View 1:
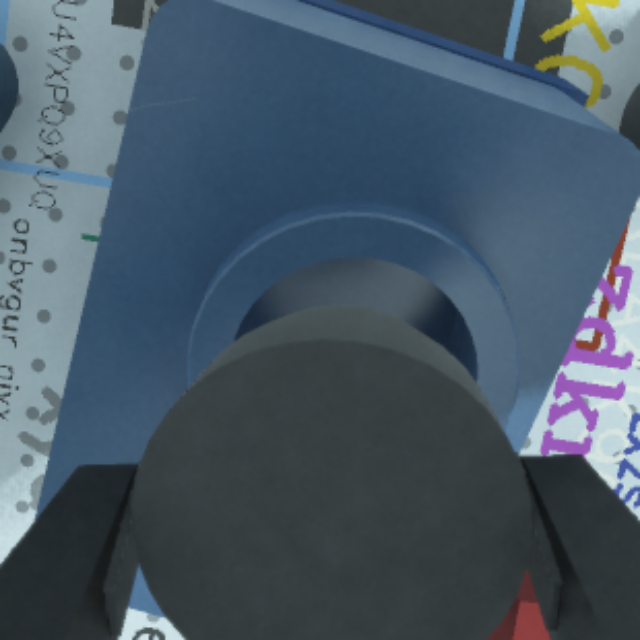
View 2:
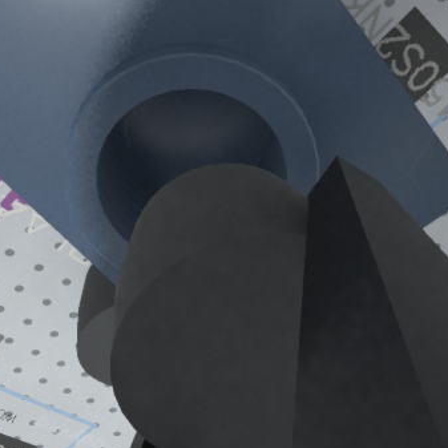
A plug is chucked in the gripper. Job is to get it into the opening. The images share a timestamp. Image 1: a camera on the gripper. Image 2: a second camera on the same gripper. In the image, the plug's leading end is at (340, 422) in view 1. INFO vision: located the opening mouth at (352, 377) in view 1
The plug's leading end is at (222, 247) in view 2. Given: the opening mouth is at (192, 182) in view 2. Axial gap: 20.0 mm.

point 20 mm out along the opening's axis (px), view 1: (354, 454)
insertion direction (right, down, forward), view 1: [0.05, -0.43, 0.90]
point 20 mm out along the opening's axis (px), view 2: (194, 242)
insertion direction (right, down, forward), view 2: [-0.05, -0.50, 0.86]
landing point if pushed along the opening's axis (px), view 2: (216, 186)
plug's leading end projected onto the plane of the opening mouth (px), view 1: (341, 349)
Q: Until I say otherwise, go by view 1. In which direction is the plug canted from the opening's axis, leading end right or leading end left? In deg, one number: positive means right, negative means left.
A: 2
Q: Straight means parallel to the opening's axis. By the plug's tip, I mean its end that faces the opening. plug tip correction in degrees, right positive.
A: -2
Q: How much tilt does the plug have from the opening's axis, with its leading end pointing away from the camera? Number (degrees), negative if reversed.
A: 6
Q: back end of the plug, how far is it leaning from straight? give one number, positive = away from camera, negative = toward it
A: -6°
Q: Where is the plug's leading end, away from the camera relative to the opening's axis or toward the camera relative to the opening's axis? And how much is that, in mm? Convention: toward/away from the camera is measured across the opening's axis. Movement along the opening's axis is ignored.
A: 3.7 mm toward
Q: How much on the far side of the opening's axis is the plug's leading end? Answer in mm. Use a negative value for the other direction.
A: -3.7
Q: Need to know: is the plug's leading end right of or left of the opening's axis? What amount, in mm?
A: 1.3 mm left
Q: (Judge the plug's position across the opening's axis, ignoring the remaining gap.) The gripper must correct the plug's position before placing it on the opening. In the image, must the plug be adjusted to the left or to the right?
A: To the right
